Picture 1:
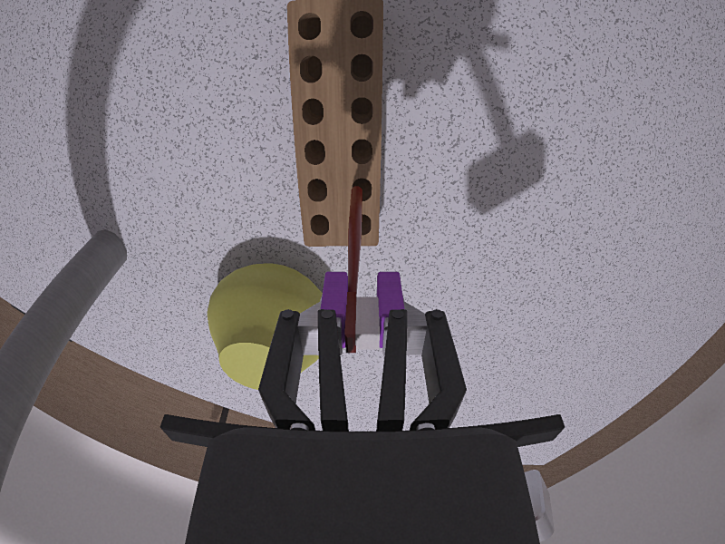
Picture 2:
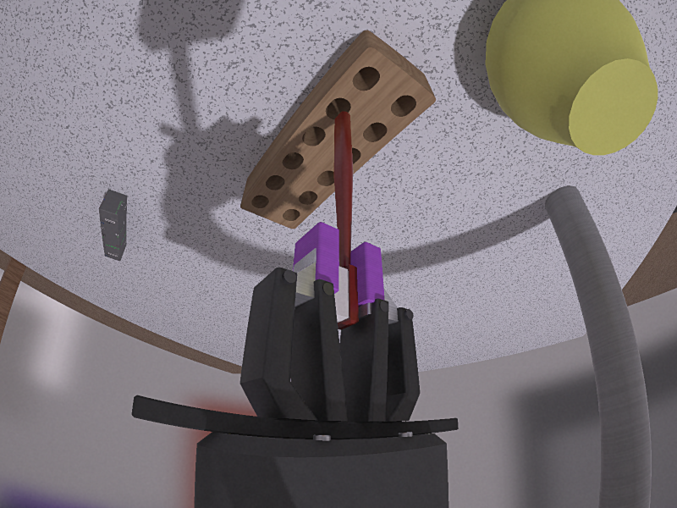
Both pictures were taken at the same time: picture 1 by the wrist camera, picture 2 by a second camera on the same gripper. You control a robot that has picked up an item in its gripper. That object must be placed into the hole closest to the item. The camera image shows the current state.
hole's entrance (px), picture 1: (361, 190)
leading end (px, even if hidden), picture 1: (356, 191)
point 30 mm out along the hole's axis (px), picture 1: (361, 208)
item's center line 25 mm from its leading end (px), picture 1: (356, 206)
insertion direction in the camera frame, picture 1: [0.00, -0.60, 0.80]
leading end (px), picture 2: (342, 115)
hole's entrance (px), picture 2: (338, 109)
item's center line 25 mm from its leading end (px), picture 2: (342, 137)
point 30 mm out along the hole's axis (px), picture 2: (338, 134)
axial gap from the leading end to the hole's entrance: 4 mm
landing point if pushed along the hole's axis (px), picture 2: (342, 112)
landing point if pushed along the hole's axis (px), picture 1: (356, 189)
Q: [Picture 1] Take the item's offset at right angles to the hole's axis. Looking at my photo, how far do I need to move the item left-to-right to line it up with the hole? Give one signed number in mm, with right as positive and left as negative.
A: +4 mm
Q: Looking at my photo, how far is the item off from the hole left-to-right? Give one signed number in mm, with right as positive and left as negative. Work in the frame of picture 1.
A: -4 mm
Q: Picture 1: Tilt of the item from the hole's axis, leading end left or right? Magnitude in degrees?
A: 0°
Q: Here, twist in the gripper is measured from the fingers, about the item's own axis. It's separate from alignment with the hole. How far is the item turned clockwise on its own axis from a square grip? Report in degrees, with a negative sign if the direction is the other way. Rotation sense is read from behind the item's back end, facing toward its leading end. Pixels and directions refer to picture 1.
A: 0
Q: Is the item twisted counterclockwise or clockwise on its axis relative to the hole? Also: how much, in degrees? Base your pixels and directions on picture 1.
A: 0°
